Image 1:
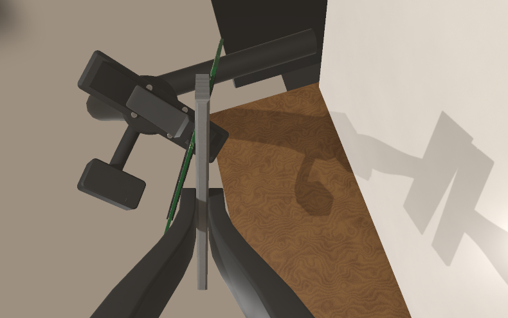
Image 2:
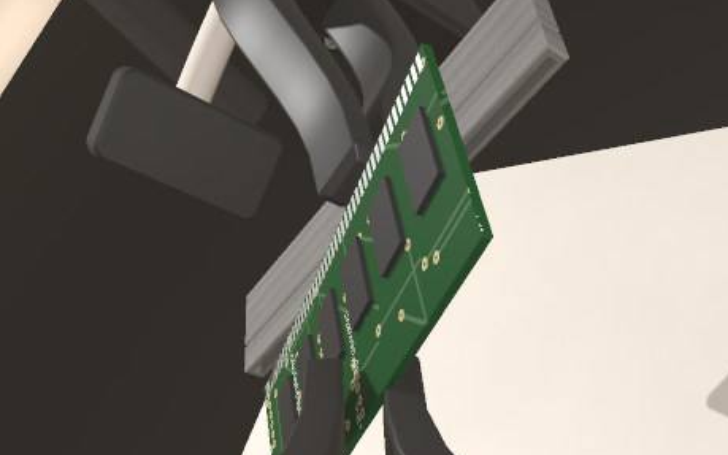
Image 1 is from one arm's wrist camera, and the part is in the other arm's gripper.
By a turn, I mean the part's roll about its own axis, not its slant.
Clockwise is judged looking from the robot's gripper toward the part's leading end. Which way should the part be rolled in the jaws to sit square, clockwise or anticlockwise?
Anticlockwise
